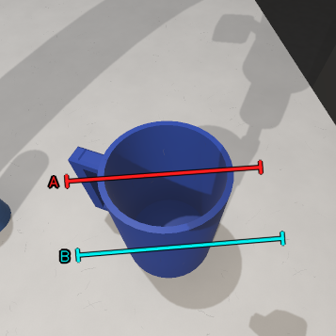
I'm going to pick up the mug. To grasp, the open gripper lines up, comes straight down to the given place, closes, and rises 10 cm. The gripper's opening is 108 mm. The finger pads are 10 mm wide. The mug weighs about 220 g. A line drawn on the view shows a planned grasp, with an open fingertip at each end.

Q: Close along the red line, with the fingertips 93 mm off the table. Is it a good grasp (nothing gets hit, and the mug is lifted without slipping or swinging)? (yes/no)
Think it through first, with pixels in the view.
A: Open fingertips: (66, 181) and (260, 167)
Way in: clear.
The fingers overlap it by 5 mm from their tips.
Width at the pads: 72 mm
Once gripped, the pads press on it head-on.
Weight: about 220 g
Center of mass: (159, 211), 3 mm horizontally from the middle of where it's gripped
The pads can hold that.
Answer: yes
